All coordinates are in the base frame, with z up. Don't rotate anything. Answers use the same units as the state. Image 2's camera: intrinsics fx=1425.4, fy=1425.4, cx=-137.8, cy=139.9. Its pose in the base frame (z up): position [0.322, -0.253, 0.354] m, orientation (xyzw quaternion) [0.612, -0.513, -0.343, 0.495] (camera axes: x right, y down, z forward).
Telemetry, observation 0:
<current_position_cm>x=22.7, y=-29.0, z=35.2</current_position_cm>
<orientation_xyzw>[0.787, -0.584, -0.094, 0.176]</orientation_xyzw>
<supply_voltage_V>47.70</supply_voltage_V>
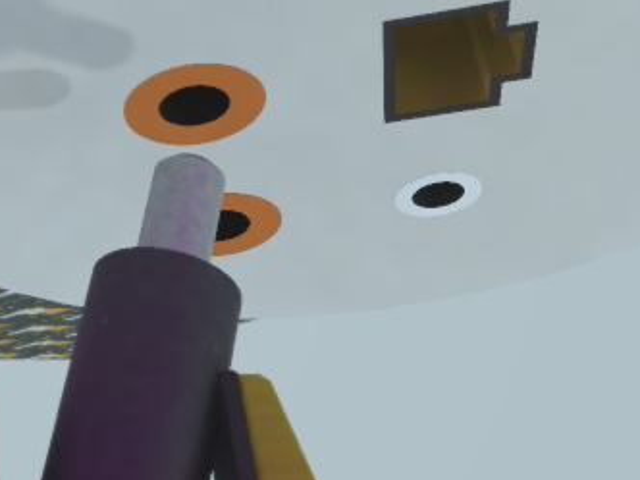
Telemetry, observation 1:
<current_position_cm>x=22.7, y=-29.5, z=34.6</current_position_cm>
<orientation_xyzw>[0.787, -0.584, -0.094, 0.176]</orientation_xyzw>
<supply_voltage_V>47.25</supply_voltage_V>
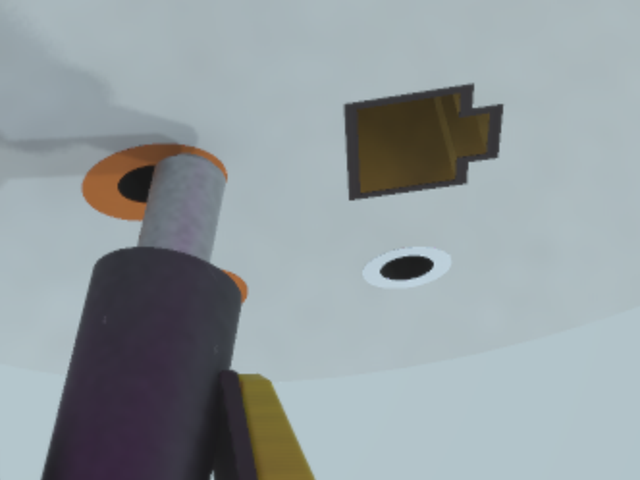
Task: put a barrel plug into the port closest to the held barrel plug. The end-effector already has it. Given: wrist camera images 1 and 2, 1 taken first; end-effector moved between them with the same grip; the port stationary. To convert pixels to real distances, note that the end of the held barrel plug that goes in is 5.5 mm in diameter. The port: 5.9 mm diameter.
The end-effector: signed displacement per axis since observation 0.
x=0.0, y=-0.5, z=-0.6
